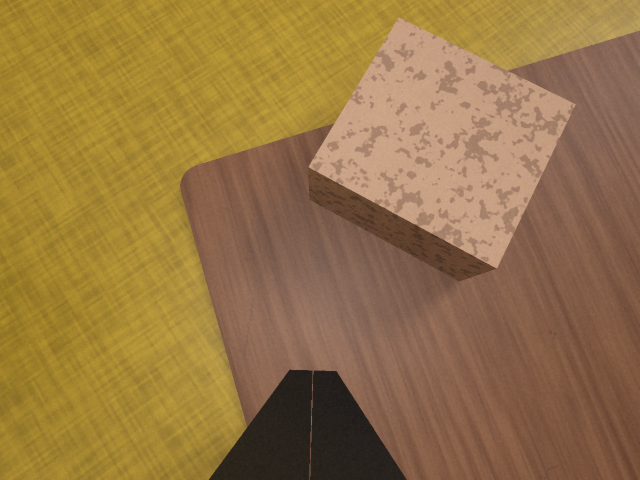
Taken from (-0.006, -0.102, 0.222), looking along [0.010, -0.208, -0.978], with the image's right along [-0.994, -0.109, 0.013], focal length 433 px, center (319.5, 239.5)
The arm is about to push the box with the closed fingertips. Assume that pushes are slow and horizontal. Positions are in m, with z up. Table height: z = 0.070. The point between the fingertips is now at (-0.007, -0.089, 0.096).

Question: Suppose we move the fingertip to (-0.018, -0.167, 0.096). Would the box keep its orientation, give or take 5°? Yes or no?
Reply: No

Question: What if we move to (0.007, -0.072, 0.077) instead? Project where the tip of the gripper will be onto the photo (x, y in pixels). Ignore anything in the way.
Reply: (262, 424)
